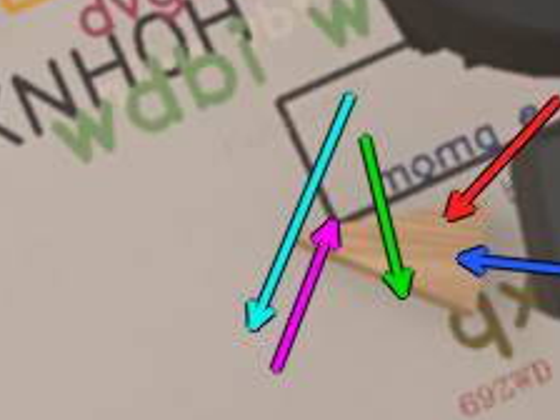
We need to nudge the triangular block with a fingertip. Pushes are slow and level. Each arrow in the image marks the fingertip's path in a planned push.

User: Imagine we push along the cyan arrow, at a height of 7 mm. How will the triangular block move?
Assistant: It slides, and turns counterclockwise by about 35° (seen from above).
